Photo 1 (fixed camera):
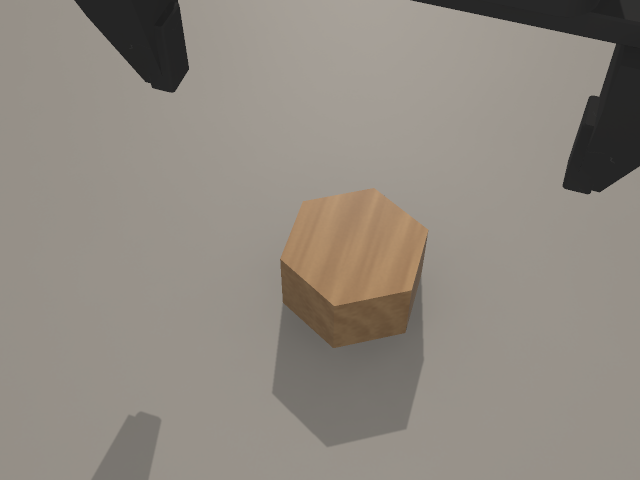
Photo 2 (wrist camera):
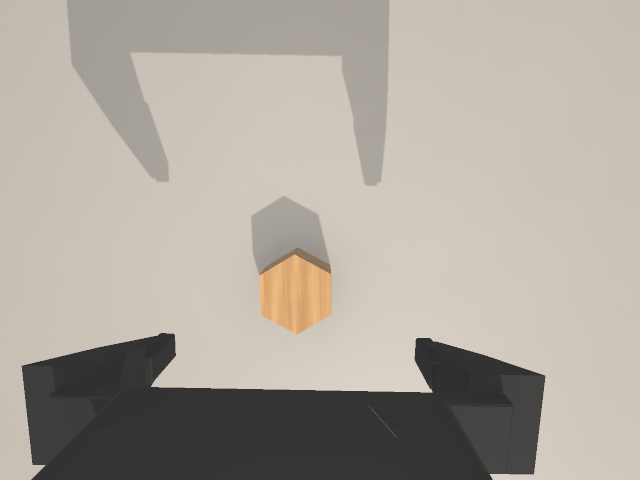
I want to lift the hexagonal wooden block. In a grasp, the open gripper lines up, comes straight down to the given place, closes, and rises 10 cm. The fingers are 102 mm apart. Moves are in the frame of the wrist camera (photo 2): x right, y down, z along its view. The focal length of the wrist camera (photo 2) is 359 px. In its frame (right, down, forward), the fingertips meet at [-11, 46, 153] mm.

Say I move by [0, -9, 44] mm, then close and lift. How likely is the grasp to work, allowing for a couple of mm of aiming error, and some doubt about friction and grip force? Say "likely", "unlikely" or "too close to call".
likely

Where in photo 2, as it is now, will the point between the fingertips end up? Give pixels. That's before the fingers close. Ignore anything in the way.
[300, 306]
